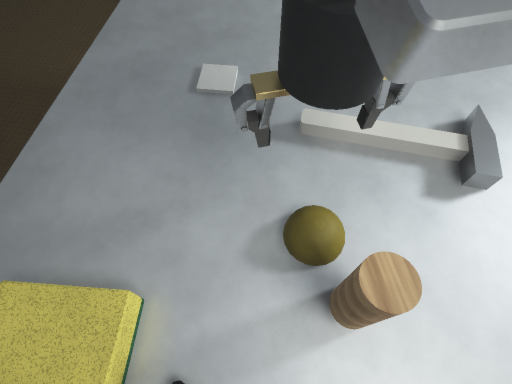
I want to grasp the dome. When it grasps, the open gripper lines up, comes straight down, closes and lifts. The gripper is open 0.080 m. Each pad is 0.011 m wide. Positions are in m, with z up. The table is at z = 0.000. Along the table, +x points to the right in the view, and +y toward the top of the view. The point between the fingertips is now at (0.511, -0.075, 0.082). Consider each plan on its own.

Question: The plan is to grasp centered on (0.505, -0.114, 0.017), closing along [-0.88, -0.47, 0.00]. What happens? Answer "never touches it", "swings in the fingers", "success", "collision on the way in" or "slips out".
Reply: slips out

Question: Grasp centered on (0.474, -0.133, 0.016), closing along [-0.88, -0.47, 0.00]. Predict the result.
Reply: A finger hits the dome on the way in.

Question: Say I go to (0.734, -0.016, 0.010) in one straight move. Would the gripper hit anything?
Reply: Yes.
